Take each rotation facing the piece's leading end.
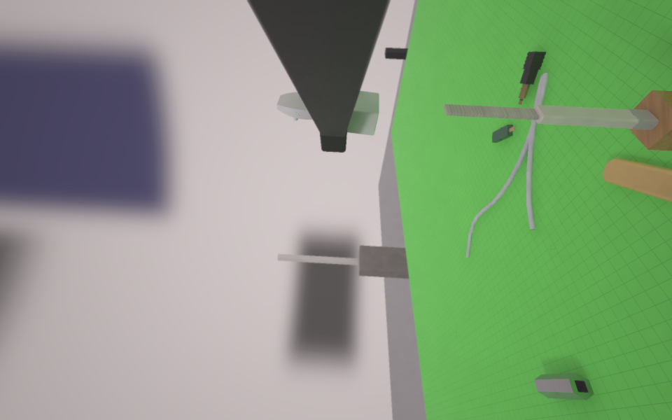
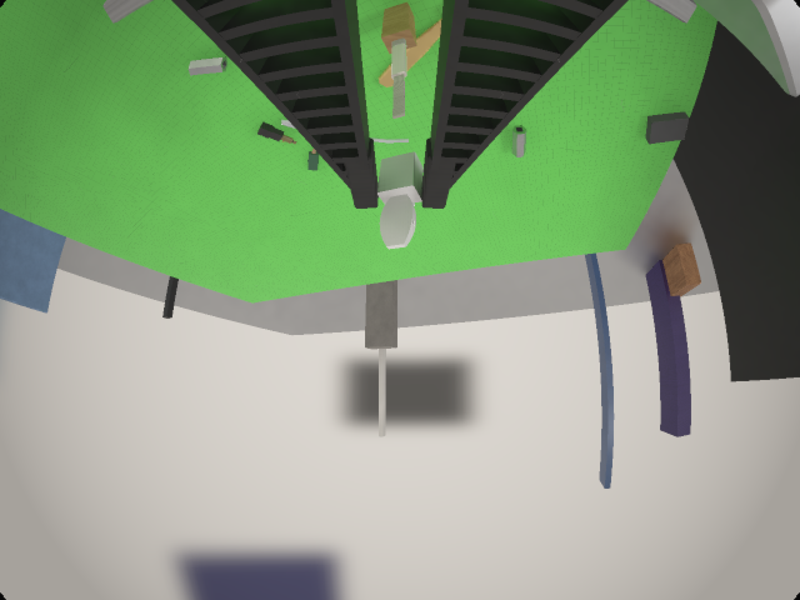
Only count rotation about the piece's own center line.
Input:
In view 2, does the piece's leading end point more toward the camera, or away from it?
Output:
Away
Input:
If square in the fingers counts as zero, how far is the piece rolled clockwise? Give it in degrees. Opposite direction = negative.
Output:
21.8
